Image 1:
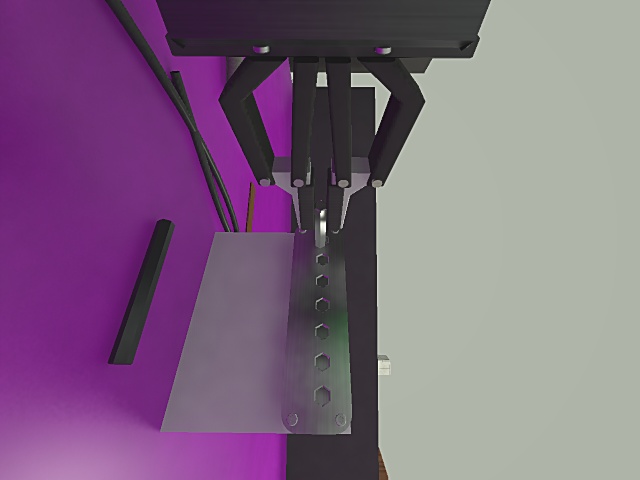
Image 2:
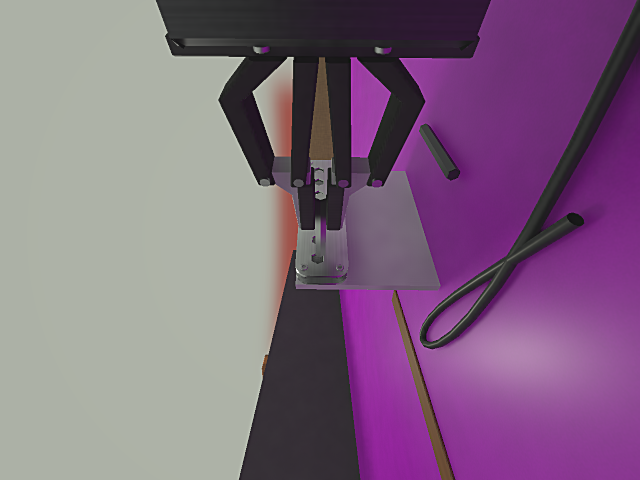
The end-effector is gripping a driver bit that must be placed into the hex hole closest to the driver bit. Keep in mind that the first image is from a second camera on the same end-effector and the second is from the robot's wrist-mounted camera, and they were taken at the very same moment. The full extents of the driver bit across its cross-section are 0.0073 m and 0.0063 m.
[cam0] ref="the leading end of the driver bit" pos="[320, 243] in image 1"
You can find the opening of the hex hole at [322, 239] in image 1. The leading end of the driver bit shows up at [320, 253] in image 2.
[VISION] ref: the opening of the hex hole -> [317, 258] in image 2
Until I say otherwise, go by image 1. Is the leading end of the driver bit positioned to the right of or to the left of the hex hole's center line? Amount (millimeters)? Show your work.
Leading end at [320, 243], hex hole at [322, 239]
Gap along the axis ≈ 0.5 mm
Pushed straight in, it lands at [320, 244]
Its miss has a component of 2.5 px left
Scale that way ≈ 1.5 px/mm
Offset = 2.5 / 1.5 = 1.7 mm
Answer: 1.7 mm left
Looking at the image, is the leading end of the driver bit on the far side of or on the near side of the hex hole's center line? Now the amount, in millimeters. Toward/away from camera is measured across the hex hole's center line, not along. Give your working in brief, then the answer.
Image 1: leading end at [320, 243], hex hole at [322, 239]
Image 2: leading end at [320, 253], hex hole at [317, 258]
Let g be the gap along the axis, d the offset away from image 1's camera, and s the offset to the right in image 1
s ≈ -1.7 mm
In image 1 it looks -2.7 mm out along the axis: 0.55 g + 0.83 d + 0.01 s = -2.7
In image 2 it looks 3.2 mm out along the axis: 0.57 g - 0.82 d + 0.02 s = 3.2
Solving: g = 0.5 mm, d = -3.6 mm
Answer: 3.6 mm to the near side
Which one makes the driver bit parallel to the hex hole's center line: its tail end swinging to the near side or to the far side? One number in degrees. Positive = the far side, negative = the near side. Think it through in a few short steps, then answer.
If it were straight, the driver bit would be seen about 33° from end-on
It's seen about 26° from end-on
Its tail end leans 33 - 26 = 7° to the near side, so its leading end points to the far side
Answer: +7
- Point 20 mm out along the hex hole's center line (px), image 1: [323, 221]
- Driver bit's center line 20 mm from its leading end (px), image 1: [320, 229]
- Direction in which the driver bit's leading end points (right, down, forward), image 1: [-0.01, 0.47, 0.88]
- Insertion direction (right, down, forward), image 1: [0.00, 0.57, 0.82]
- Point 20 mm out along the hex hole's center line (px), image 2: [317, 238]
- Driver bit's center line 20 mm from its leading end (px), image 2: [320, 230]
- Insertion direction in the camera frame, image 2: [0.00, 0.64, 0.77]
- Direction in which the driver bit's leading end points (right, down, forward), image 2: [0.00, 0.72, 0.69]
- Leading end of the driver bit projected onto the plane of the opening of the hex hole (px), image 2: [320, 253]
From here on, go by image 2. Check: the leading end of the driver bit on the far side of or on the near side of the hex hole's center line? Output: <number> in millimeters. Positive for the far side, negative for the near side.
+3.5
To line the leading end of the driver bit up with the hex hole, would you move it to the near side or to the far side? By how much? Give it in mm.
3.5 mm to the near side
